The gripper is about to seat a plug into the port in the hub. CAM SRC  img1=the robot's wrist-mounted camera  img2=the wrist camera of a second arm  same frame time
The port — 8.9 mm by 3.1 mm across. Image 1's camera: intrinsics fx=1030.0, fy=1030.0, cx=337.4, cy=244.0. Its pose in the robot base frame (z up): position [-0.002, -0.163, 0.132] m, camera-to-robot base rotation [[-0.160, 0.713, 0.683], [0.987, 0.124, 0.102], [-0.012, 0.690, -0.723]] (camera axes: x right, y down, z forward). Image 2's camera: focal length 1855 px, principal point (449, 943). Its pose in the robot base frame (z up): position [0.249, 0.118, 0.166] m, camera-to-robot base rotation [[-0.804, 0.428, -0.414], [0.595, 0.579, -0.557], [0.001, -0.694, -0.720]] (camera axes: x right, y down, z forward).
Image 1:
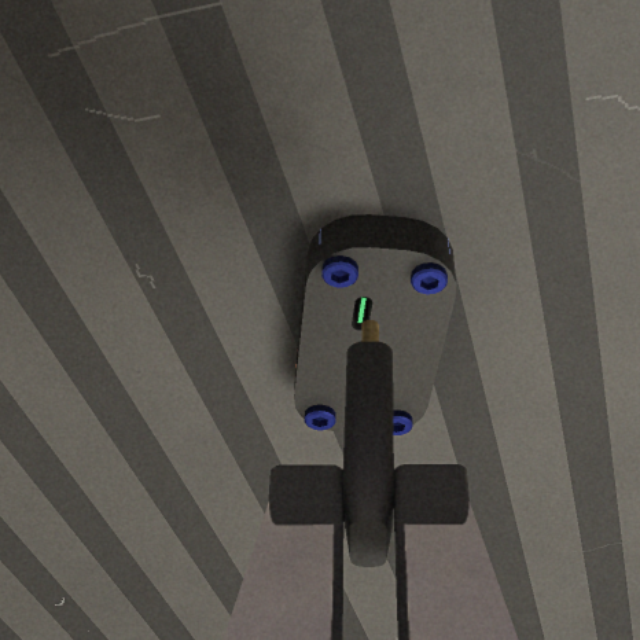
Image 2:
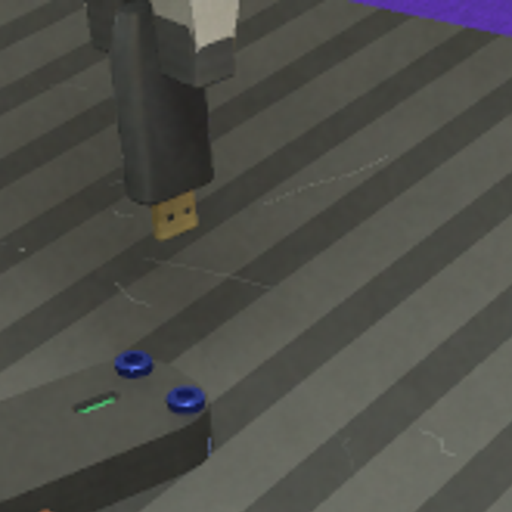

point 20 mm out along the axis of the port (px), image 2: (78, 286)
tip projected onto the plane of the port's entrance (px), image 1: (369, 233)
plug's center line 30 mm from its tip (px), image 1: (368, 513)
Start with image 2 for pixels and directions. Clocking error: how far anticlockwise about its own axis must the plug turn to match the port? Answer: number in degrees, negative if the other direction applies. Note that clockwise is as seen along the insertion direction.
-7.0
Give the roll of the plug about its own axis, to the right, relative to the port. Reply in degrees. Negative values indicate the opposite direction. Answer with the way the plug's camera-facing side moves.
7.0
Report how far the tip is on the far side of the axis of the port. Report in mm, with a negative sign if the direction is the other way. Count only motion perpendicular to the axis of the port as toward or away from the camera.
10.6
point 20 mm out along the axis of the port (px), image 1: (362, 403)
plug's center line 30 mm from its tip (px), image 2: (154, 35)
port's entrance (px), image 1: (361, 313)
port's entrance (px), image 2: (95, 402)
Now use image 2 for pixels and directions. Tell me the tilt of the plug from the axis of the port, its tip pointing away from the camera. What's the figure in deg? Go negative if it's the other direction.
-1.3
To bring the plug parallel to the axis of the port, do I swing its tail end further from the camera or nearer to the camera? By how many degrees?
nearer, 1.3°
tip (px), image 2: (175, 232)
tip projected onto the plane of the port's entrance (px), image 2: (189, 361)
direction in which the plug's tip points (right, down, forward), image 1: [0.03, -0.68, 0.73]
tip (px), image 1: (370, 337)
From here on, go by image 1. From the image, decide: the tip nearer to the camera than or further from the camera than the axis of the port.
nearer
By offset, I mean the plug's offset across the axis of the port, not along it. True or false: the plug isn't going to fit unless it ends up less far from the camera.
False
